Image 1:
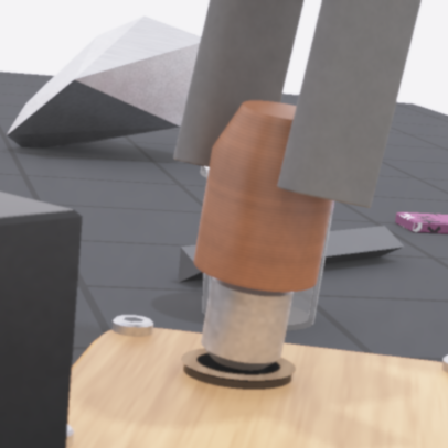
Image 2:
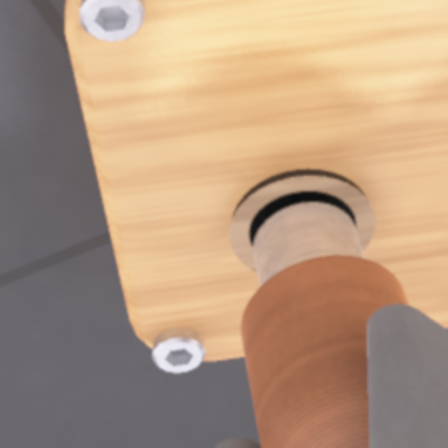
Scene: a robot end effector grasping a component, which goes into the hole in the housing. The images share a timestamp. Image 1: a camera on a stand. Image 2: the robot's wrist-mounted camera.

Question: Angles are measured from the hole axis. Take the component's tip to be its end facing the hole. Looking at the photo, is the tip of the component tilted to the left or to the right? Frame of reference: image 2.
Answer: To the left.
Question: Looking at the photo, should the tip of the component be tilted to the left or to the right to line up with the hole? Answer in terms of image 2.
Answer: To the right.
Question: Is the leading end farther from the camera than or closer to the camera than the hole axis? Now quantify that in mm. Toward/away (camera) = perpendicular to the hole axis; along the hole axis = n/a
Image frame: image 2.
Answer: 0.0 mm
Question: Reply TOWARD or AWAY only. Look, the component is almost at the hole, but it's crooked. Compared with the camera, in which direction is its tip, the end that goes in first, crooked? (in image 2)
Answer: AWAY
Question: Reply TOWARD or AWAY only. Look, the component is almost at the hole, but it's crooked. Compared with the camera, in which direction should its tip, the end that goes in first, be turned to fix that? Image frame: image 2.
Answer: TOWARD
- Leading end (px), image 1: (239, 359)
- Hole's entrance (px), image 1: (238, 363)
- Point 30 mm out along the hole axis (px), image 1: (258, 164)
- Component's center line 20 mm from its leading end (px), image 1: (262, 231)
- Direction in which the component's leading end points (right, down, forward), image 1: [-0.17, 0.93, 0.32]
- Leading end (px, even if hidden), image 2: (302, 233)
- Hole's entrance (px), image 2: (302, 229)
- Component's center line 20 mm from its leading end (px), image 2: (335, 361)
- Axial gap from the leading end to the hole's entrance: 0.6 mm
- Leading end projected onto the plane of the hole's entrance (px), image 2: (302, 229)
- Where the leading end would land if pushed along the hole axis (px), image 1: (238, 363)
